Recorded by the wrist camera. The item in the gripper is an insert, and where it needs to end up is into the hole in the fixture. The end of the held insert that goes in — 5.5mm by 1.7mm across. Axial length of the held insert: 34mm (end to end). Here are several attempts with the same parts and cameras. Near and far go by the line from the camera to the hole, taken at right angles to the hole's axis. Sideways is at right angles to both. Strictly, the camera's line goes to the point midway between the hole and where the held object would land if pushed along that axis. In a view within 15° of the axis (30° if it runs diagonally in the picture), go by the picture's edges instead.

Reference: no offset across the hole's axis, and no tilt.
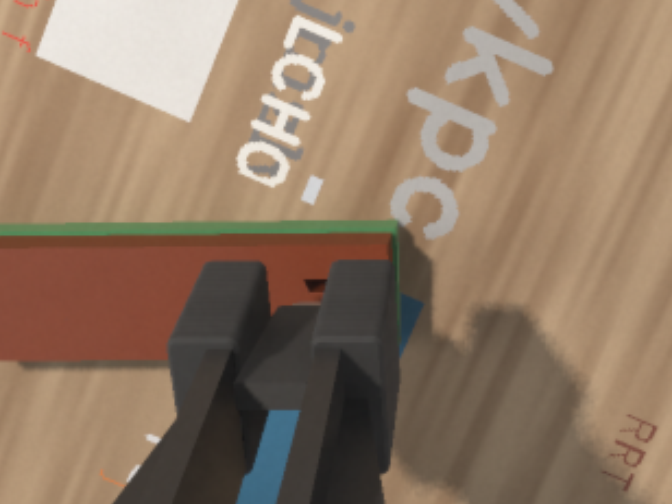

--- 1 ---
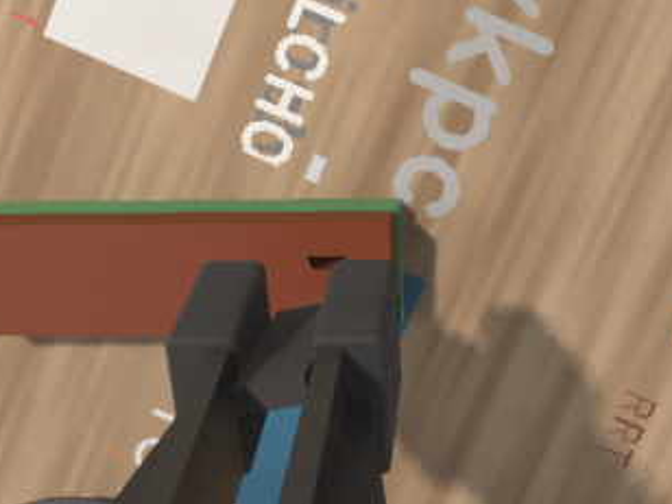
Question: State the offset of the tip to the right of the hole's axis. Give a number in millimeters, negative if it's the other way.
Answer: +1
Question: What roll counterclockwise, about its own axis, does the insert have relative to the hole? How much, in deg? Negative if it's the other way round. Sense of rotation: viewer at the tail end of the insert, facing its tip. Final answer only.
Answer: +9
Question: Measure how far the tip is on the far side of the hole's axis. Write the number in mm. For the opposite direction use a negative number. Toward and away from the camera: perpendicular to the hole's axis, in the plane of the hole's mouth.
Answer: +2
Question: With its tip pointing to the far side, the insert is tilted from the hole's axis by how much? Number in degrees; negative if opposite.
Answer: +1
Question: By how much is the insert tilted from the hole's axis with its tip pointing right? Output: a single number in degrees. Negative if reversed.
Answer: 0
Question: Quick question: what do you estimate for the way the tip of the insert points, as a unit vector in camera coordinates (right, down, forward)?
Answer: [0.02, -0.23, 0.97]

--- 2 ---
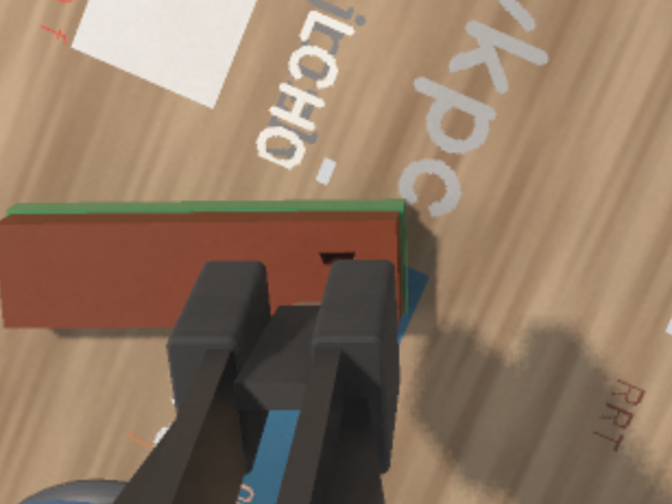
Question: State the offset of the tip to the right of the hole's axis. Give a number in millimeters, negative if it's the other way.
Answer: 0
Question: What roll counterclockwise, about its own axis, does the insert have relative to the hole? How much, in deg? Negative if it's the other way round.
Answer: 0
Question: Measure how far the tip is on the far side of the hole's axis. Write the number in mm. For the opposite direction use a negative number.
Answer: 0
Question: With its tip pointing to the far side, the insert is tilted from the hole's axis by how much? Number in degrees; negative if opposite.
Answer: 0
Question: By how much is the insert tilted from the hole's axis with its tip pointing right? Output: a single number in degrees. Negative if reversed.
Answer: 0
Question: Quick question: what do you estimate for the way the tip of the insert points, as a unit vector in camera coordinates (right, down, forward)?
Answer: [0.03, -0.23, 0.97]
